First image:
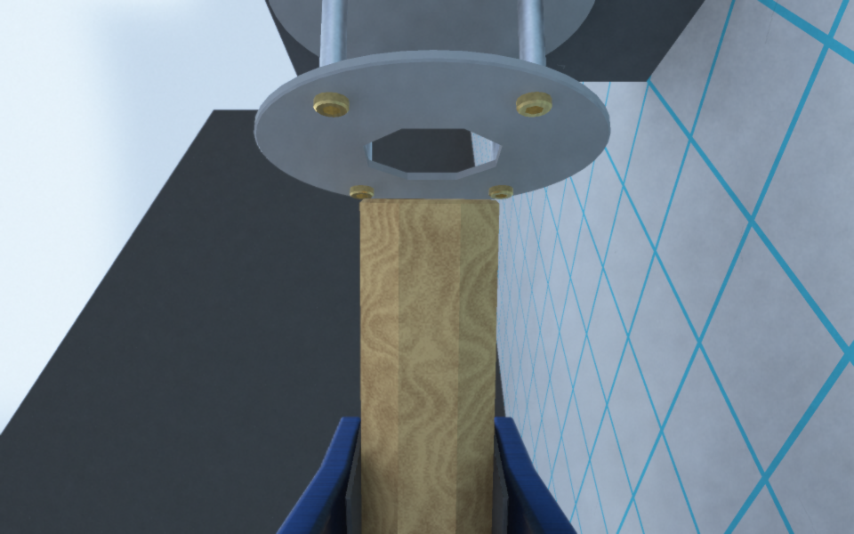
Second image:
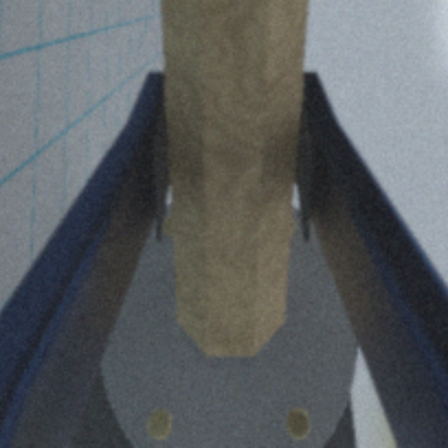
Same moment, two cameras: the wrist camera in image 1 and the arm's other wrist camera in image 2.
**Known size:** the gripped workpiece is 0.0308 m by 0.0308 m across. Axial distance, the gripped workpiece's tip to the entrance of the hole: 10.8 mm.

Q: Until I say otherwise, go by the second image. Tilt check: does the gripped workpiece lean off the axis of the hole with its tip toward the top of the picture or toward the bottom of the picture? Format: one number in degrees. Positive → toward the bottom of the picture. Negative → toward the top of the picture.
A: 18
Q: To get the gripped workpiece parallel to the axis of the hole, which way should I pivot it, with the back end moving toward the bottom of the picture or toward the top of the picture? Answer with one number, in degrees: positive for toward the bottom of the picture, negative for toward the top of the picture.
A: 18
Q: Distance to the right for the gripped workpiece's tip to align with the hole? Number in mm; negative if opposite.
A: -0.6
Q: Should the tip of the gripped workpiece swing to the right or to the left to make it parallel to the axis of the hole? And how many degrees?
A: Right, 1°
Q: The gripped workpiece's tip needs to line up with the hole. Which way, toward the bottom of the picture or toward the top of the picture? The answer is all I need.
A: Up
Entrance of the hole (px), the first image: (432, 156)
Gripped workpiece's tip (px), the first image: (429, 199)
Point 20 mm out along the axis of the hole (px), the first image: (432, 238)
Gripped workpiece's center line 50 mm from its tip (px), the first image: (427, 407)
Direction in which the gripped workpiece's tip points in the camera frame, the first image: [0.01, -0.99, -0.12]
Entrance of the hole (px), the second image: (228, 306)
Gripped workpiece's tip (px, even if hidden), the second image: (230, 301)
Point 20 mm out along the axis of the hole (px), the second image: (228, 288)
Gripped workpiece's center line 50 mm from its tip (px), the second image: (232, 183)
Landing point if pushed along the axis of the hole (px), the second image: (230, 310)
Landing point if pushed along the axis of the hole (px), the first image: (429, 155)
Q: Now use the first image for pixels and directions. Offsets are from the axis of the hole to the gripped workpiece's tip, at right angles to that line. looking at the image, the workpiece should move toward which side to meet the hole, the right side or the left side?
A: the right side
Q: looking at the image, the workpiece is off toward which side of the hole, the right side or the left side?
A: the left side
